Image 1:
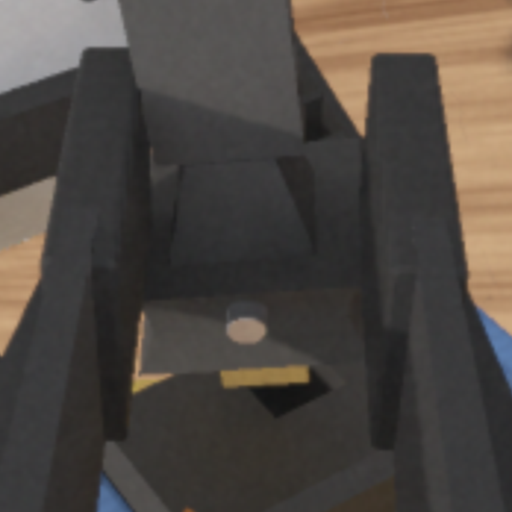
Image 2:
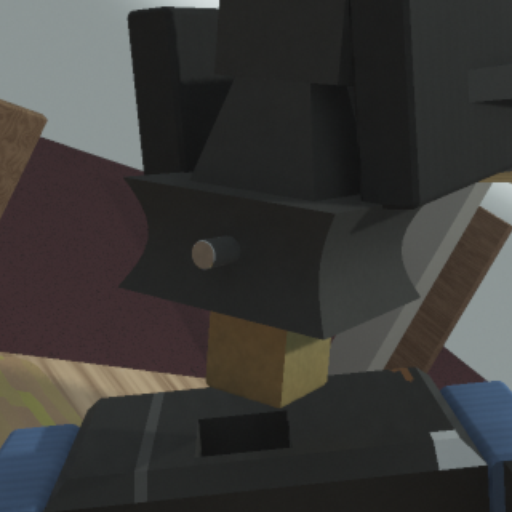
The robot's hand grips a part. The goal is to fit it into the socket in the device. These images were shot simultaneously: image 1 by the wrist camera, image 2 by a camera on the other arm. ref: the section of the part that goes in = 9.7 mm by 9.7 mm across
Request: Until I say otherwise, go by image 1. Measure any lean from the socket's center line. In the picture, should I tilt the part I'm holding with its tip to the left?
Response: Yes

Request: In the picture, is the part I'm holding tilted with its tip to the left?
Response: No

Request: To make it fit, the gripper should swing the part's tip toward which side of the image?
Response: Left

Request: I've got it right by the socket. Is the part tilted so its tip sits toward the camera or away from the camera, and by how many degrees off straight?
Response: Tip away from the camera, 5.2°

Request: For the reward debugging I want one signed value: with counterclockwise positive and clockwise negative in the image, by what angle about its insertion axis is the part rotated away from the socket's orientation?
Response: -35.5°

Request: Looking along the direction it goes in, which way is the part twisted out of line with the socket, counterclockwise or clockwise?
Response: It's twisted 35.5° clockwise out of line.

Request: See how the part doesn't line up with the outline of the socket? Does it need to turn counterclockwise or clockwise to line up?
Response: counterclockwise

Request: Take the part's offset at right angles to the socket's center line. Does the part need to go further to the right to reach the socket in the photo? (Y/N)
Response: Y

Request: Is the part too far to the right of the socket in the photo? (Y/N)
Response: N

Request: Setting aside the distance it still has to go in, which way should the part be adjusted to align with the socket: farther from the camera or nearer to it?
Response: Farther
